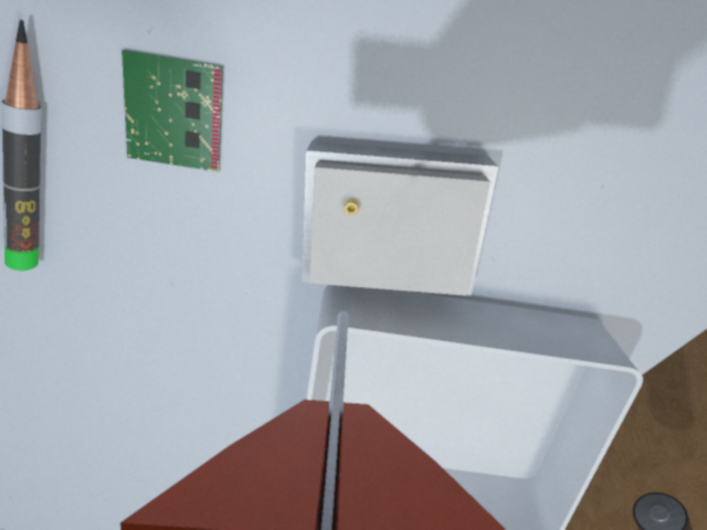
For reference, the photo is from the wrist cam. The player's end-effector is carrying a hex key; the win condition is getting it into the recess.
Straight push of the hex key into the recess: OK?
Yes. It's lined up and straight, so guide it straight in.

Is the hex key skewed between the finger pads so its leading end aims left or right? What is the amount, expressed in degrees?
0°

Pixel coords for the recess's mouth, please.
[351, 209]

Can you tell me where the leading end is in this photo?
[343, 314]

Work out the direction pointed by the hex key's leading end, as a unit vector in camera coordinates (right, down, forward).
[0.02, -0.45, 0.89]

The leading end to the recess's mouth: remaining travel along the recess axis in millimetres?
90 mm

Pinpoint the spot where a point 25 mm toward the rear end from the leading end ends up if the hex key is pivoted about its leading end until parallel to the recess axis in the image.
[339, 368]

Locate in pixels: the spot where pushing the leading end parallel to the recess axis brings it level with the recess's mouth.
[351, 208]

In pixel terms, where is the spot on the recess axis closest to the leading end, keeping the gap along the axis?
[342, 314]
